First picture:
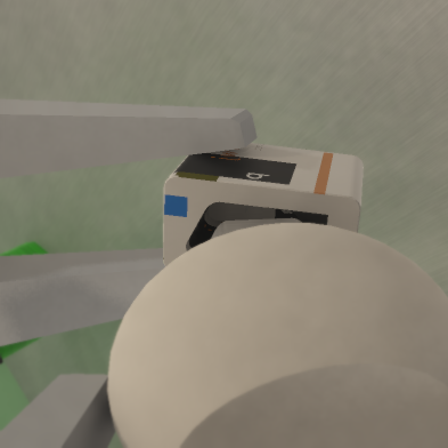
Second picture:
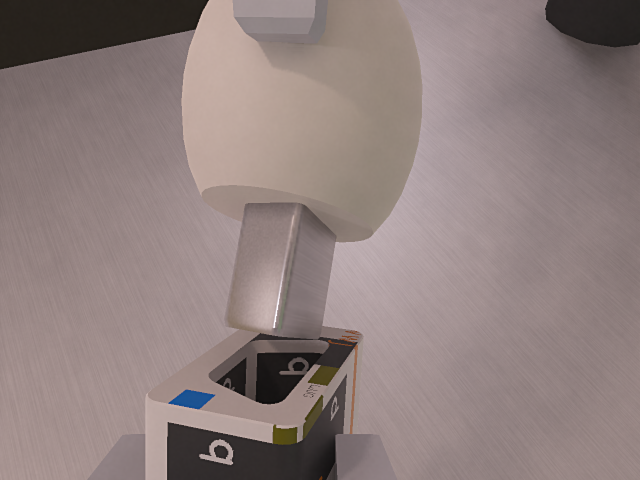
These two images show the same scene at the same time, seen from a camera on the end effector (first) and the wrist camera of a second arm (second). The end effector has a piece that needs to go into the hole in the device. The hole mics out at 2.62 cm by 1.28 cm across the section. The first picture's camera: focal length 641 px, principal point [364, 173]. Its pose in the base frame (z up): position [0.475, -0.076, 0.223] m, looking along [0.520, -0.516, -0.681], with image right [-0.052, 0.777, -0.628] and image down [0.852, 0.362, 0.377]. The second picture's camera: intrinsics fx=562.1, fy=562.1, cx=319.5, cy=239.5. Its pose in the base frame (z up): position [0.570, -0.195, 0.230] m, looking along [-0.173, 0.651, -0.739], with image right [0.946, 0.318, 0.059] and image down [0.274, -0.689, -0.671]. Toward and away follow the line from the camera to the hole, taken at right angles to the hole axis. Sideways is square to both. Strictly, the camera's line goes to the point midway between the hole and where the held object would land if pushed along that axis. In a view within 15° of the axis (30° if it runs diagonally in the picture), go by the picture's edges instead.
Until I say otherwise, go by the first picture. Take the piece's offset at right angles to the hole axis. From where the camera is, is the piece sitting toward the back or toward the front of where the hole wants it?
front
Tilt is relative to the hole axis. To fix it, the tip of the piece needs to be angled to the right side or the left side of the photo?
It needs to be angled to the right side.
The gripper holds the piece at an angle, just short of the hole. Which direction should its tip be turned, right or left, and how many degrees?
Right, 18.5 degrees
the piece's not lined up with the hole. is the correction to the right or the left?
to the left
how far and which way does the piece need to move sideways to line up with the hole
1.9 mm left
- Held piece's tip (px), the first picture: [259, 242]
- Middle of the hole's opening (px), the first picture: [251, 235]
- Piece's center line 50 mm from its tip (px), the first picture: [321, 431]
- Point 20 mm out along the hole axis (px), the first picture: [229, 286]
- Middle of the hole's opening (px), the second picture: [269, 362]
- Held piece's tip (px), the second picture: [271, 333]
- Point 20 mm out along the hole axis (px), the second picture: [274, 231]
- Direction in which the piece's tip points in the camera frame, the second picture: [-0.16, 0.98, -0.15]
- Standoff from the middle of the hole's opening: 3.9 mm
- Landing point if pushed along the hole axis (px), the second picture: [270, 357]
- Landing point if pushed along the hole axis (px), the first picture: [262, 233]
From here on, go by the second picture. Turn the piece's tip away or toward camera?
away
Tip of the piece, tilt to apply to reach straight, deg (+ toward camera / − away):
-17.4°
